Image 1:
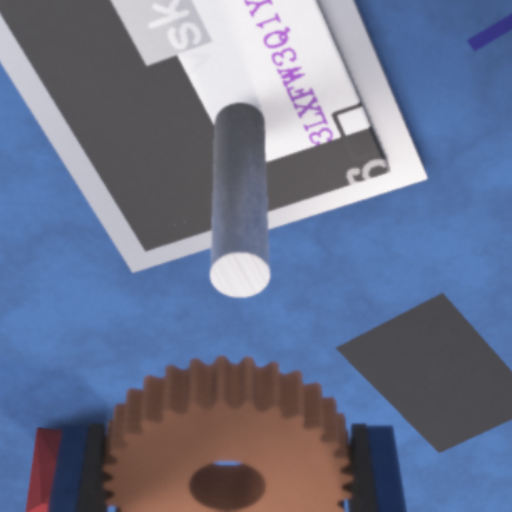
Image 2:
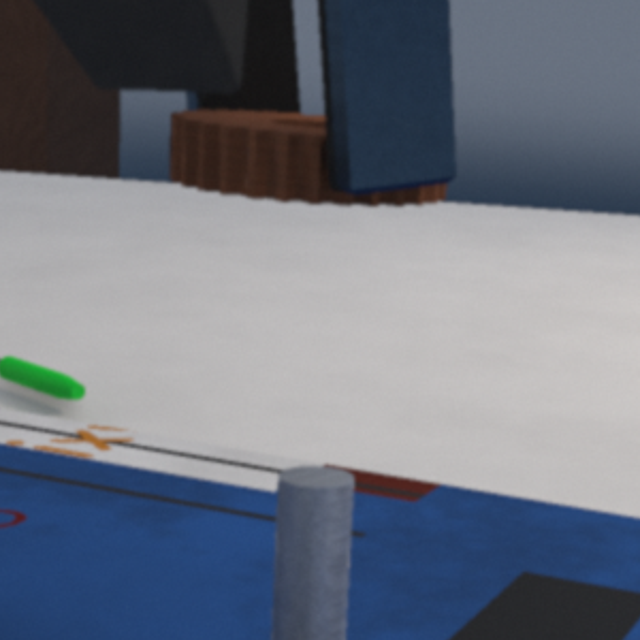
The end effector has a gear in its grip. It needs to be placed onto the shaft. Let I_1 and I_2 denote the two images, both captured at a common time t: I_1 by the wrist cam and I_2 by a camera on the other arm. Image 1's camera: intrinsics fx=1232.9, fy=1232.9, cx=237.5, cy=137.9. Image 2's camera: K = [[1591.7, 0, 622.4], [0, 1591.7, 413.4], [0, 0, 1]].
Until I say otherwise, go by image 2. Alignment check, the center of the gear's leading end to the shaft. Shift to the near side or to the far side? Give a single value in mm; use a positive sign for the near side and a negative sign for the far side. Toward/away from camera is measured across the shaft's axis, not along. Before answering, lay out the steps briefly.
Image 2: leading end at [309, 187], shaft at [316, 476]
Image 1: leading end at [227, 440], shaft at [240, 275]
Let g be the gap along the axis, d the offset away from image 2's camera, and s the offset to the right in image 2
s ≈ -2.6 mm
In image 2 it looks 36.7 mm out along the axis: 0.96 g + 0.29 d = 36.7
In image 1 it looks -1.8 mm across the axis (right is positive): 0.89 d - 0.46 s = -1.8
Solving: g = 39.2 mm, d = -3.4 mm
=> -3.4
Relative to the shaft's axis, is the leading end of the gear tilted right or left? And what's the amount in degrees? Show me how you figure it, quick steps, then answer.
Leading end at [309, 187]
10 mm back along its center line: [313, 108]
If it were straight, that would be at [313, 108]
The difference has a component of 0.0 px left
At about 8.11 px/mm, that's 0.0 / 8.11 = 0.0 mm
Its tail end leans asin(0.0 / 10) = 0° that way
=> 0°
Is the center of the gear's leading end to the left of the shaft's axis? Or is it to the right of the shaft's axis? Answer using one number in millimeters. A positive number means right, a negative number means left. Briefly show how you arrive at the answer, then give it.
Leading end at [309, 187], shaft at [316, 476]
Gap along the axis ≈ 39.3 mm
Pushed straight on, it lands at [296, 483]
Its miss has a component of 19.5 px left
Scale that way ≈ 7.58 px/mm
Offset = 19.5 / 7.58 = 2.6 mm
=> -2.6
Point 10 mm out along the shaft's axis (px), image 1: [240, 316]
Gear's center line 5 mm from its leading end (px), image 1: [227, 468]
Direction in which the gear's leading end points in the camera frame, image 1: [0.00, -0.58, 0.81]
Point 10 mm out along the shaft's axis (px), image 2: [319, 405]
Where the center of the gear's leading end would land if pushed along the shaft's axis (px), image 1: [229, 258]
